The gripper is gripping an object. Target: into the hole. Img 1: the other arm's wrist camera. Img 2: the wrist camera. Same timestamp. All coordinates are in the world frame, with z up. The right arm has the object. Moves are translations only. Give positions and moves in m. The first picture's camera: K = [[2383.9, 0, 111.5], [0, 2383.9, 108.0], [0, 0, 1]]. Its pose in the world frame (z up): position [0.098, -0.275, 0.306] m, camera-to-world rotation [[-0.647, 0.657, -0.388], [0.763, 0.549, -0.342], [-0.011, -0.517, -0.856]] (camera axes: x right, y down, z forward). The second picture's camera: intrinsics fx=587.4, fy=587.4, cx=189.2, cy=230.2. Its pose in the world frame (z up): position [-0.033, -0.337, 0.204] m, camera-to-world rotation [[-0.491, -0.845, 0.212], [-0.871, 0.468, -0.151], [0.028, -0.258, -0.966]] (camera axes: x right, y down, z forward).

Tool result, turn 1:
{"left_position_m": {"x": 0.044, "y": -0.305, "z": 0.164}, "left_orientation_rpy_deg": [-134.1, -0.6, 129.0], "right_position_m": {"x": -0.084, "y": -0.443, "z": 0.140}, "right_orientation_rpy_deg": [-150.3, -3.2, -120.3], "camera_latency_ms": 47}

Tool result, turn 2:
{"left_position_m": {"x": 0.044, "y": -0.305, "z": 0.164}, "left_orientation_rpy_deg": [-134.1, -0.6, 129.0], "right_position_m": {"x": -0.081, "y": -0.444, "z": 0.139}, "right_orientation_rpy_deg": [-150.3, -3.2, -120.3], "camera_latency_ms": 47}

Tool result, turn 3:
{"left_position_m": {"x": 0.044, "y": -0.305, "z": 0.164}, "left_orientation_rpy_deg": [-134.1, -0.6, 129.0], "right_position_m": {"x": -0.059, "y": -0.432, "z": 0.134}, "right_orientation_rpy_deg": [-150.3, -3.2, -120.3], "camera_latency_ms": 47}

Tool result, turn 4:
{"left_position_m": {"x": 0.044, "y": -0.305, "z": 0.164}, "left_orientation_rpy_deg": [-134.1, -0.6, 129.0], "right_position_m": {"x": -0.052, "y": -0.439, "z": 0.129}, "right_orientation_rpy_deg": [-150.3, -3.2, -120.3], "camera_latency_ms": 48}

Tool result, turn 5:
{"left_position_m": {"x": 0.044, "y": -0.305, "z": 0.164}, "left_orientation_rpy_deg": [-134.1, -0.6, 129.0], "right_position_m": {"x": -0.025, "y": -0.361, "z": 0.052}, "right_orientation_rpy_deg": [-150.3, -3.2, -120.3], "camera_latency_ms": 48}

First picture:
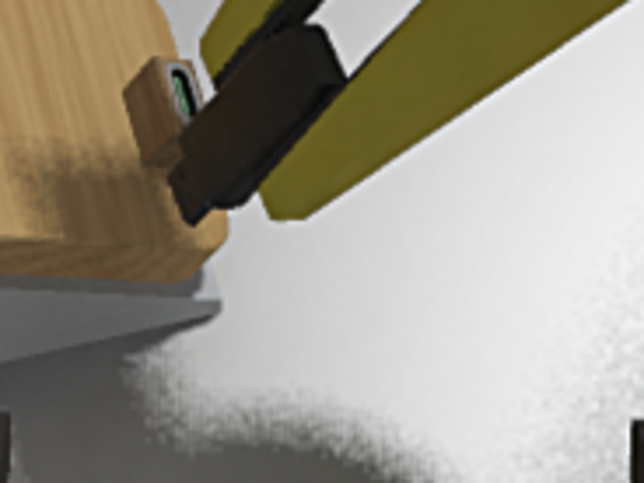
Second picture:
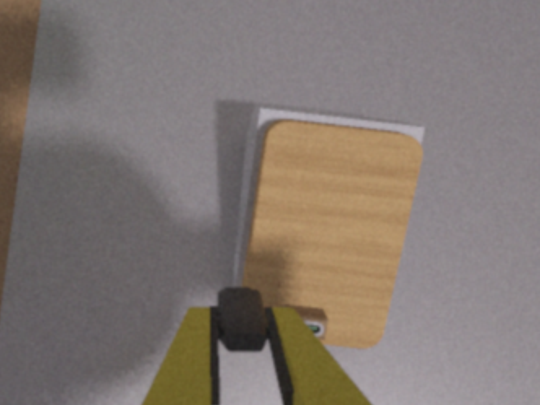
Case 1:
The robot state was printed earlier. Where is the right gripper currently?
{"x": -0.025, "y": -0.361, "z": 0.052}
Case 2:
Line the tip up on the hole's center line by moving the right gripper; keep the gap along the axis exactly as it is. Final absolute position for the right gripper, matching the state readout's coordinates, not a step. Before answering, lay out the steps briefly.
Now at {"x": -0.025, "y": -0.361, "z": 0.052}
Move by {"x": -0.022, "y": -0.012, "z": -0.006}
x: -0.025 - 0.022 = -0.047
y: -0.361 - 0.012 = -0.373
z: 0.052 - 0.006 = 0.046
=> {"x": -0.047, "y": -0.373, "z": 0.046}
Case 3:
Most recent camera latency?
48 ms
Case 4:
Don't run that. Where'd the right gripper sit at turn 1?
{"x": -0.084, "y": -0.443, "z": 0.140}
